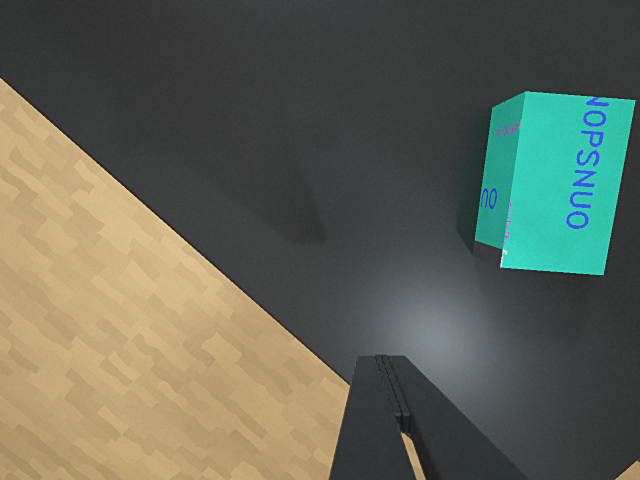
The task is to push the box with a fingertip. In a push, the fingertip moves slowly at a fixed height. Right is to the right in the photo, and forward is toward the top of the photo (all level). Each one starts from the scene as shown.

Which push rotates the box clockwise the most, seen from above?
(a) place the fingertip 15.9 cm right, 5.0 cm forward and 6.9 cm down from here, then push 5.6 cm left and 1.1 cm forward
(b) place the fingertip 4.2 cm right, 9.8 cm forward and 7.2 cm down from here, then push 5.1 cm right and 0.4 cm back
(b)
